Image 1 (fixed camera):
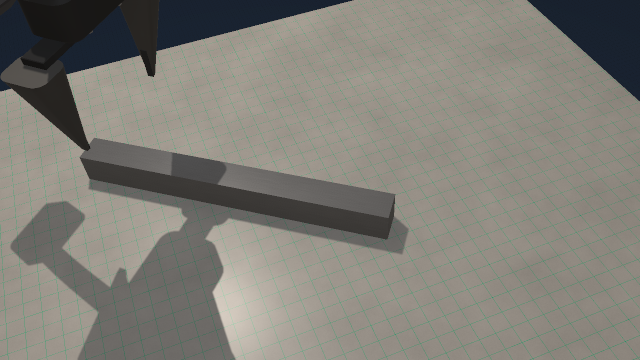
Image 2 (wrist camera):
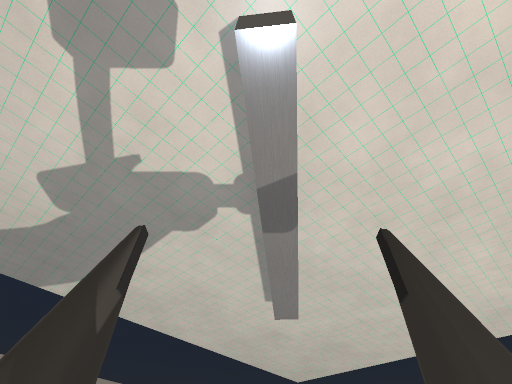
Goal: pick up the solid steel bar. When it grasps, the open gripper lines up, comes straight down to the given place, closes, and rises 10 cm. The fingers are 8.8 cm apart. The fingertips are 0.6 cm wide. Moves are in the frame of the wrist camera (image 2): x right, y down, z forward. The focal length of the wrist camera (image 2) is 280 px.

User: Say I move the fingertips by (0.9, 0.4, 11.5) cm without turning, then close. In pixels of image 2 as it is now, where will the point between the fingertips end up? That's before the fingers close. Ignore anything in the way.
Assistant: (269, 216)

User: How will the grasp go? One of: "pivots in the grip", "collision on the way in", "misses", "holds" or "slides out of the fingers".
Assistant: holds

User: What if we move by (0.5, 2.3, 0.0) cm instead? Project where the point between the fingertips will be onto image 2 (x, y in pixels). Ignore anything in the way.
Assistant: (273, 291)

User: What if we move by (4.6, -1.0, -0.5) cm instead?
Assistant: (388, 205)

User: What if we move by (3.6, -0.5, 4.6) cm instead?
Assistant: (325, 210)

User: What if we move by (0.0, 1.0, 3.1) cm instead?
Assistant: (260, 241)
